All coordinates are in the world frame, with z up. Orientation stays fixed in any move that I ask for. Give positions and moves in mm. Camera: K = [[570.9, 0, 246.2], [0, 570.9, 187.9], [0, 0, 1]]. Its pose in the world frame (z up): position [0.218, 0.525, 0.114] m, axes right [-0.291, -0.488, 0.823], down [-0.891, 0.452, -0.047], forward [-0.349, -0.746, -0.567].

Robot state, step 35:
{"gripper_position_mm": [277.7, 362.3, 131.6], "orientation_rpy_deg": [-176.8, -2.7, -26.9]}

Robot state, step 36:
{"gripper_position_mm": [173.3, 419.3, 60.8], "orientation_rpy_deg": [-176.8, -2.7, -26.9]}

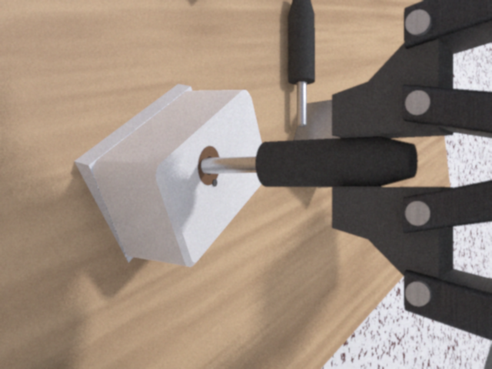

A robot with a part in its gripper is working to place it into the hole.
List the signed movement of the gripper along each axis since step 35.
[-104.4, 57.0, -70.8]

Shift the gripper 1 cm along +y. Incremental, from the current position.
[0.0, 10.0, 0.0]
